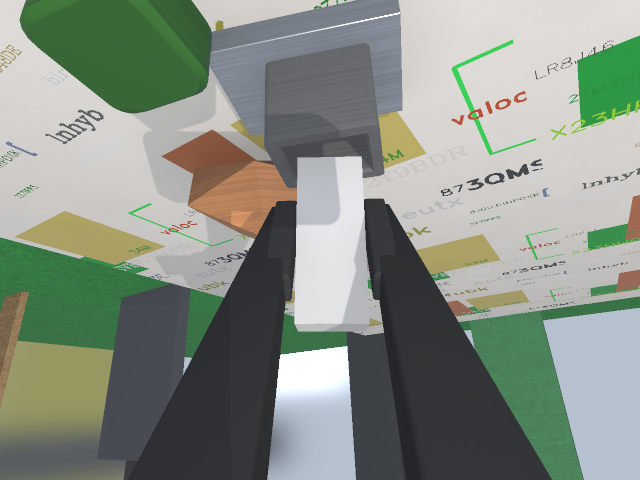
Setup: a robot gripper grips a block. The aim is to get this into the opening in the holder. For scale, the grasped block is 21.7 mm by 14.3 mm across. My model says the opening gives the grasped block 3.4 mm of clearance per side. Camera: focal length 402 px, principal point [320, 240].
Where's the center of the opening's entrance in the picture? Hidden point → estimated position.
[328, 160]
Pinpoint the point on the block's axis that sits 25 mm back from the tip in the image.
[330, 232]
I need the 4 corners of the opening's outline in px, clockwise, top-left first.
[280, 149], [365, 135], [371, 170], [296, 181]
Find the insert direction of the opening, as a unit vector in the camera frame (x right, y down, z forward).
[-0.04, -0.92, 0.39]
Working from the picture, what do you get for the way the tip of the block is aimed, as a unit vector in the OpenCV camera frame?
[0.00, -0.93, 0.37]
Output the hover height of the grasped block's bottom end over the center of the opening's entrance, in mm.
1.7
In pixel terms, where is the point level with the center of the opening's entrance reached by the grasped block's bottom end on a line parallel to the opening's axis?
[329, 163]
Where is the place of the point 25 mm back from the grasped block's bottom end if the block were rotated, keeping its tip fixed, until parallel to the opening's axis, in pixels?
[333, 232]
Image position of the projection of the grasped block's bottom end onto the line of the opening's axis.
[328, 164]
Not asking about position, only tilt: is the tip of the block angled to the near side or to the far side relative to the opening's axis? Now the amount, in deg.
1 degree to the near side
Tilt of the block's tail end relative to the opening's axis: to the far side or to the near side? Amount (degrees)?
1 degree to the far side
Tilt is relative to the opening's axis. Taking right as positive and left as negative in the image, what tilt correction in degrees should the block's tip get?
-2°
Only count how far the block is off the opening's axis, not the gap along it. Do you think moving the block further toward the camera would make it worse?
No
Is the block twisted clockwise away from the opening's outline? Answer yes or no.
Yes
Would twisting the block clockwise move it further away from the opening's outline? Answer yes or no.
Yes
